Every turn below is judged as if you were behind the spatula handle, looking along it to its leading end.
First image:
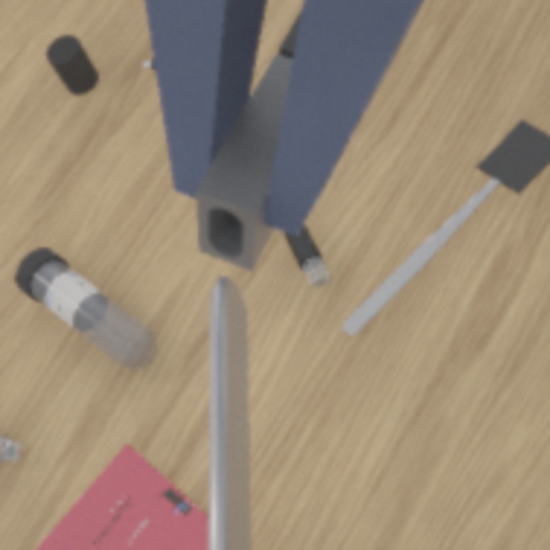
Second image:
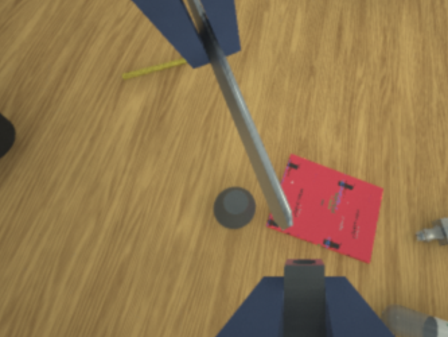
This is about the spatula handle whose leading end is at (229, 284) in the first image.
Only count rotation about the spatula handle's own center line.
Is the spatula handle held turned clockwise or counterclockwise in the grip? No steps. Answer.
Counterclockwise
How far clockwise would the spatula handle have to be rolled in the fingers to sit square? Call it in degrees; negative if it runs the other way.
29
